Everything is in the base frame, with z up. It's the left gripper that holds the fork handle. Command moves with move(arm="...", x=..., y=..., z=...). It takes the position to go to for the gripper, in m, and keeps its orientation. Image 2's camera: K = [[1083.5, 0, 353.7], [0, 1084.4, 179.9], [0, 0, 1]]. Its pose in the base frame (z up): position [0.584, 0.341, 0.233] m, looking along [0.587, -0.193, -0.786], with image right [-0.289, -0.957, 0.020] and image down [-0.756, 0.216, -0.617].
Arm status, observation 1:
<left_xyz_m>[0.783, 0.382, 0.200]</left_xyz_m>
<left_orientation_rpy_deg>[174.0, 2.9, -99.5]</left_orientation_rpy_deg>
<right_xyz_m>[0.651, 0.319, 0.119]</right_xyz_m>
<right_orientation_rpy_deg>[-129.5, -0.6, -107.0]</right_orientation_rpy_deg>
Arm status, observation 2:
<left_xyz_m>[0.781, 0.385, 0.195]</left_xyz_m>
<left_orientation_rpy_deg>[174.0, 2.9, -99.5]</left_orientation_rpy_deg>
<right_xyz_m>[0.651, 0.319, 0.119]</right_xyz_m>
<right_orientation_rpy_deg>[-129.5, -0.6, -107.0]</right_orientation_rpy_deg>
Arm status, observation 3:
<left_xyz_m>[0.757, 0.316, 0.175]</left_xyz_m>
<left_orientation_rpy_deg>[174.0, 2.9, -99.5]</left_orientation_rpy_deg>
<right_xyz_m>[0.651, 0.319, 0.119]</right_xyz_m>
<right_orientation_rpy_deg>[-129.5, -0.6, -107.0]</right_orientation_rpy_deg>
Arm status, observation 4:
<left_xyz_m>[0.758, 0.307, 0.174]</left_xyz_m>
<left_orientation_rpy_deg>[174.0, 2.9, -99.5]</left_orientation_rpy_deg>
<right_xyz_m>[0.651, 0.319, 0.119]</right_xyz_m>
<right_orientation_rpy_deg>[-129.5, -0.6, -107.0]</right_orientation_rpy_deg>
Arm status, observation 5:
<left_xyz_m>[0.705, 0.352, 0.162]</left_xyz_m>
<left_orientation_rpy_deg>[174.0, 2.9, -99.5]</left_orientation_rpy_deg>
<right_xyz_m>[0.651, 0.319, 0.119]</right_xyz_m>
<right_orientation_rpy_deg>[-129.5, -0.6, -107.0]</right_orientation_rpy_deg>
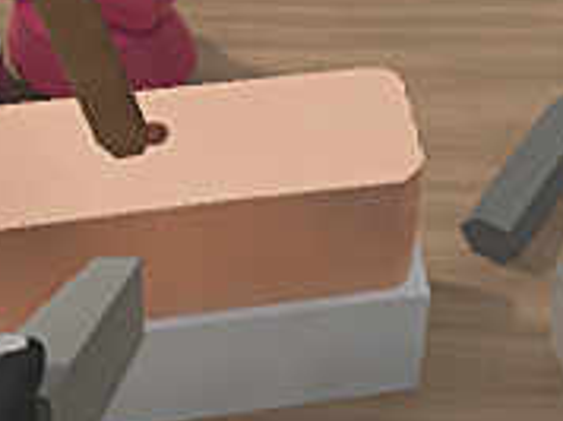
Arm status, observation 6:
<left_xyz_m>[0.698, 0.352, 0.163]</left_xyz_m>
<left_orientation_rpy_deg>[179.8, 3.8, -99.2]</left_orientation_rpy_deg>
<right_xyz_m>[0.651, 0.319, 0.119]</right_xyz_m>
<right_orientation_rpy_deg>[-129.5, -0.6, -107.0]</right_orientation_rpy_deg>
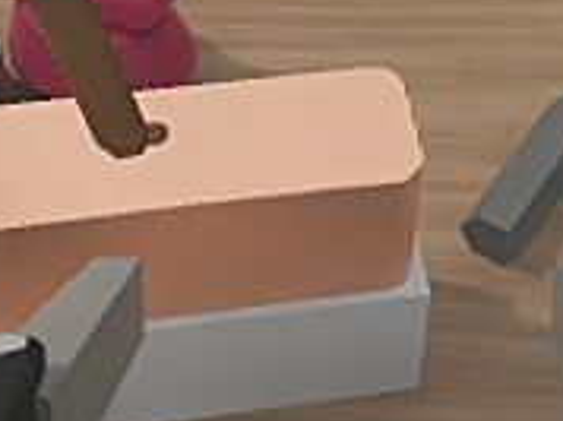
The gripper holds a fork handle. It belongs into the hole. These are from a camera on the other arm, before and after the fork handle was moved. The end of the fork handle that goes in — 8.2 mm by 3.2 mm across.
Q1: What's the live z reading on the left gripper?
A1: 0.163 m

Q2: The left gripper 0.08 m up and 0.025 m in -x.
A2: move(arm="left", x=0.673, y=0.352, z=0.243)
